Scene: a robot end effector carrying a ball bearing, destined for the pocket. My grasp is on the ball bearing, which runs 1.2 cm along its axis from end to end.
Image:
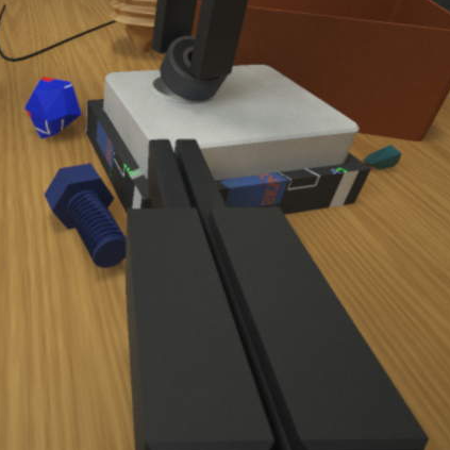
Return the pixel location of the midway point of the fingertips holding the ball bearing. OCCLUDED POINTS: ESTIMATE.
[188, 62]
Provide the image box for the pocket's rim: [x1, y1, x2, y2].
[152, 74, 212, 99]
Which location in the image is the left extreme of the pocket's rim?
[152, 82]
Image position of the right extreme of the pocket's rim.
[212, 90]
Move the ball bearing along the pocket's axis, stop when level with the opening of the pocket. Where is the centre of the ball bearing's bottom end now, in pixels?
[186, 92]
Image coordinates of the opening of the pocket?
[182, 86]
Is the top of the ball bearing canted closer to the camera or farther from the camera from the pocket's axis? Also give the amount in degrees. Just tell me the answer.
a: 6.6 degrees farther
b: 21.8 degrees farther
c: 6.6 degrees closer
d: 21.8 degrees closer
d
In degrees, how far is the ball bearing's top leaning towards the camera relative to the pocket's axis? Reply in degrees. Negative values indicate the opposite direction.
21.8
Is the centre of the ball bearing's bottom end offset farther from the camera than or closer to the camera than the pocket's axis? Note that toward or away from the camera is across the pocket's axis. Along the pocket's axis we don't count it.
Closer
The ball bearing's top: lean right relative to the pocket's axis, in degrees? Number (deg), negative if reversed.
14.8
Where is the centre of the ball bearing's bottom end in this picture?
[189, 76]
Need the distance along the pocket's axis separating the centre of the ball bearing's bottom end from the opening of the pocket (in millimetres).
8.4 mm
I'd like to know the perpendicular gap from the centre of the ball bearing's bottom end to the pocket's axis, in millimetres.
7.9 mm
